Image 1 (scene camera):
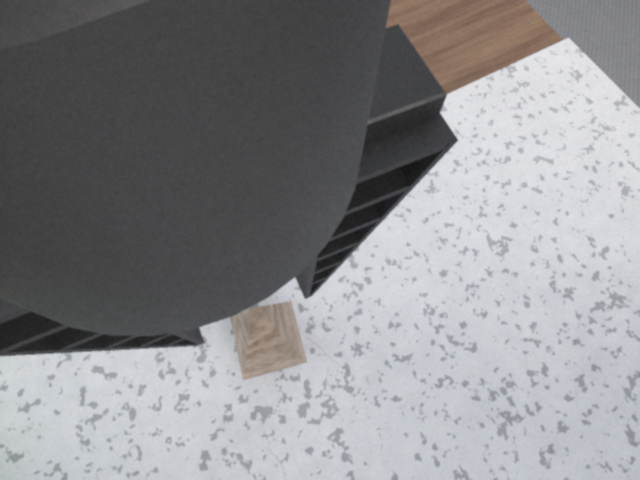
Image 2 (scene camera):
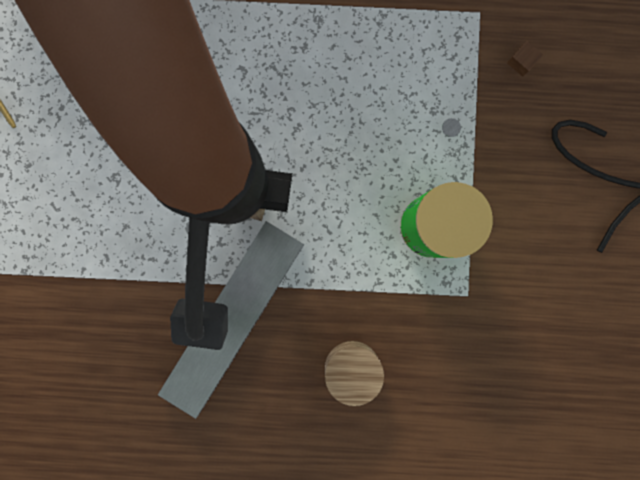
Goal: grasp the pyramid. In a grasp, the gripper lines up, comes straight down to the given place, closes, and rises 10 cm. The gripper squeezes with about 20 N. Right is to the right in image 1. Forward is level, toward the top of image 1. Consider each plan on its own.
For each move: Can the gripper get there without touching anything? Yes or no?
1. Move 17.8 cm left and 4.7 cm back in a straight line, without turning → No
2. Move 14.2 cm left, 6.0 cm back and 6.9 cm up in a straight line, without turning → Yes
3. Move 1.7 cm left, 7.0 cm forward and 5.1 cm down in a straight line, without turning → No
